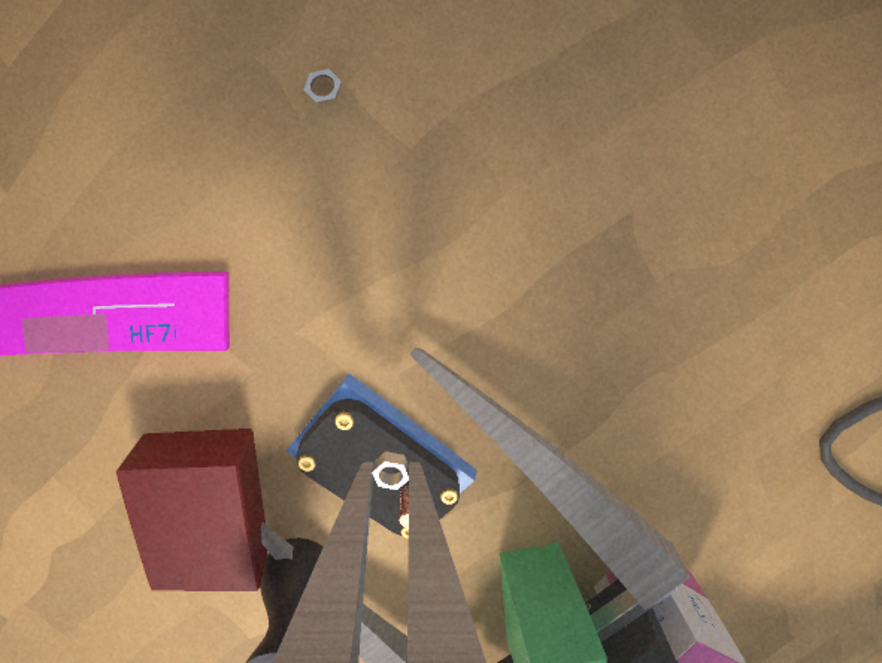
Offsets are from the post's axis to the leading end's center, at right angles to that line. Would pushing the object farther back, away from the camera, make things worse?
No
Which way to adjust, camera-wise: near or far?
Far.
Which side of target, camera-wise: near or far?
Near.
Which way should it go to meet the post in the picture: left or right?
Right
